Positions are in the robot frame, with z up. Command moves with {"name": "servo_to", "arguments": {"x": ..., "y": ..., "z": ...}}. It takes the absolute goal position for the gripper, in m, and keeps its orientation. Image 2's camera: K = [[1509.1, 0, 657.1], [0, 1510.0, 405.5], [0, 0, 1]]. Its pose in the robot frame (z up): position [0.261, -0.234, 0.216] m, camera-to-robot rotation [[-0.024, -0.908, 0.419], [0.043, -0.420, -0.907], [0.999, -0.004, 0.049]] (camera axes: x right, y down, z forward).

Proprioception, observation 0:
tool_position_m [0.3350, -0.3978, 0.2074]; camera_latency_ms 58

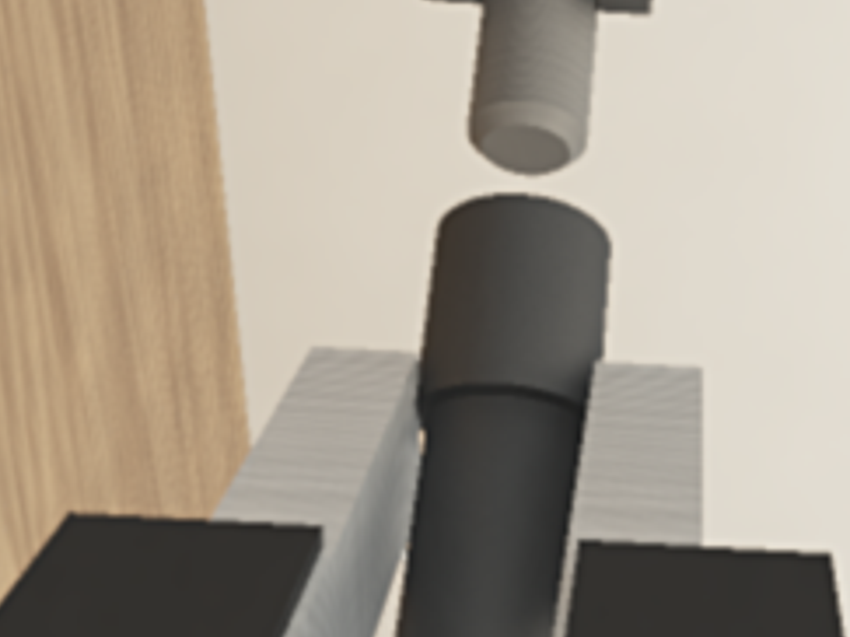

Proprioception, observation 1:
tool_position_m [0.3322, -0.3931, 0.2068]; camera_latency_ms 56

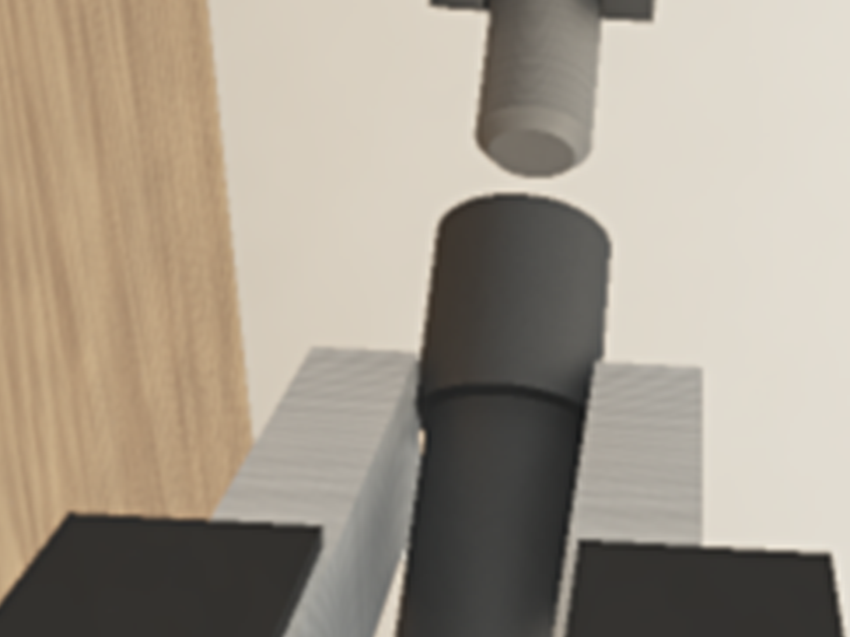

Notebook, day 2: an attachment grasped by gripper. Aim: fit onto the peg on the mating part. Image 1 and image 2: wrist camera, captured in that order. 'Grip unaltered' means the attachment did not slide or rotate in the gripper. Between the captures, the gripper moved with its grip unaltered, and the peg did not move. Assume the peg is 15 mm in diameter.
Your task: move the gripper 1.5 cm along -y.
{"name": "servo_to", "arguments": {"x": 0.3322, "y": -0.4081, "z": 0.2068}}

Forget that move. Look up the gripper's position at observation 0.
[0.3350, -0.3978, 0.2074]
